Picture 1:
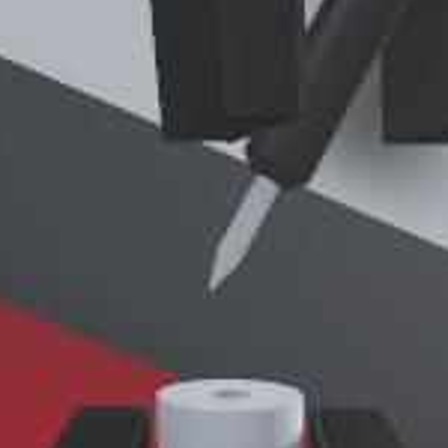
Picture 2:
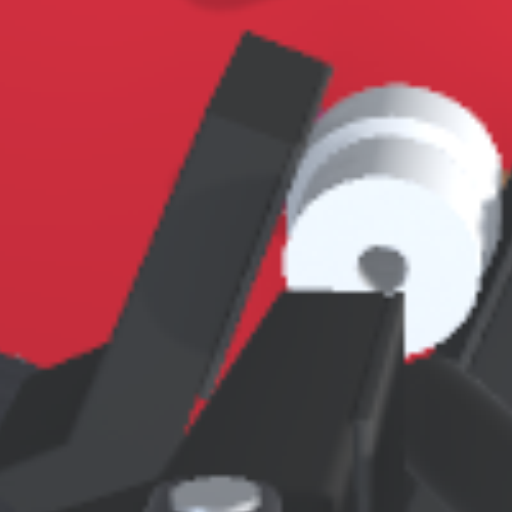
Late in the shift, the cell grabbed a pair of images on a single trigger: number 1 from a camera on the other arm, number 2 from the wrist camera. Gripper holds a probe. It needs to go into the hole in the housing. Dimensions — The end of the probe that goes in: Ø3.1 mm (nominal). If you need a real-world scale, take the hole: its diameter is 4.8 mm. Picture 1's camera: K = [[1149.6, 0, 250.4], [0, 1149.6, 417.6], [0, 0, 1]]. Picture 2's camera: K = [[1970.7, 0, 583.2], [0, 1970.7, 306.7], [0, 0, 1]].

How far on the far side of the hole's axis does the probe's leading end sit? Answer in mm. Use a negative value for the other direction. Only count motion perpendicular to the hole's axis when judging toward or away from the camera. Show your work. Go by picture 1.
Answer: Picture 1: leading end at (210, 290), hole at (230, 394)
Picture 2: leading end at (337, 328), hole at (382, 269)
Let g be the gap along the axis, d the offset away from picture 1's camera, and s the offset to the right in picture 1
s ≈ -2.6 mm
In picture 1 it looks 12.6 mm out along the axis: 0.98 g + 0.22 d = 12.6
In picture 2 it looks 5.8 mm out along the axis: 0.4 g - 0.91 d + 0.14 s = 5.8
Solving: g = 13.1 mm, d = -1.0 mm
Answer: -1.0
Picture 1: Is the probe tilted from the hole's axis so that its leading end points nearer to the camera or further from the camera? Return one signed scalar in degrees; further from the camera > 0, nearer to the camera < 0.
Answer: -11
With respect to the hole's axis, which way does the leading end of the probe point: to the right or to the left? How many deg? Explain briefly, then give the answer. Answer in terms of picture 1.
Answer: Leading end at (210, 290)
30 mm back along its center line: (327, 70)
If it were straight, that would be at (211, 29)
The difference has a component of 118.3 px to the right
At about 8.49 px/mm, that's 118.3 / 8.49 = 13.9 mm
Its rear end leans asin(13.9 / 30) = 28° that way, so its leading end points to the left
Answer: Left, 28°
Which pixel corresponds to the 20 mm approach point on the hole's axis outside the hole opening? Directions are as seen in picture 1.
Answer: (232, 232)
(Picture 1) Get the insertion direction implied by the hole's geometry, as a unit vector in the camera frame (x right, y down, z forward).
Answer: [-0.01, 0.97, 0.24]
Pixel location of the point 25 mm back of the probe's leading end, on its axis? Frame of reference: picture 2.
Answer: (470, 450)
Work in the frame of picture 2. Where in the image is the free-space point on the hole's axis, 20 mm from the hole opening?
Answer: (362, 362)
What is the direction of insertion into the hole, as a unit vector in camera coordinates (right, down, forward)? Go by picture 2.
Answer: [-0.01, -0.41, 0.91]
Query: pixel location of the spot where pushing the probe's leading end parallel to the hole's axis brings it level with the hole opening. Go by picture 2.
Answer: (352, 269)
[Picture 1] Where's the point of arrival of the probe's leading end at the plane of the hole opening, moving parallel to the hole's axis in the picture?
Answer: (209, 396)
